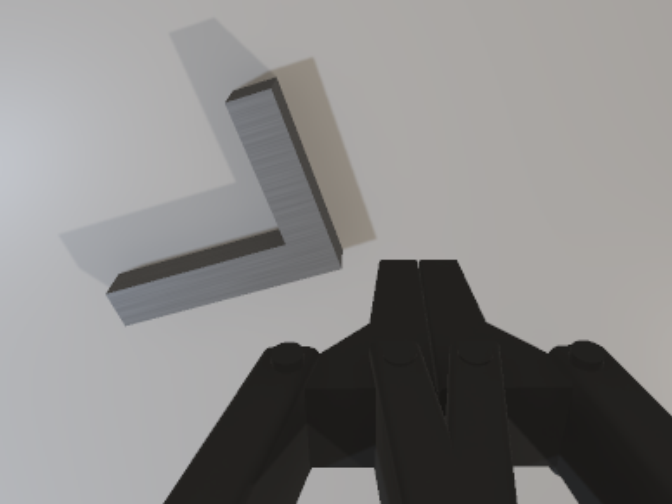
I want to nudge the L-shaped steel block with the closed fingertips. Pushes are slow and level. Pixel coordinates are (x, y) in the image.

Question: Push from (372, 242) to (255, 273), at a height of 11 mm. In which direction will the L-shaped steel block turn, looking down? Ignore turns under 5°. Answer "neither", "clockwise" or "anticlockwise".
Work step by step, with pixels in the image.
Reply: In the image, it goes mostly left.
The center of mass is at (245, 232).
The push's line passes below the center of mass.
Pushing left, below the center of mass, turns it clockwise.
Answer: clockwise
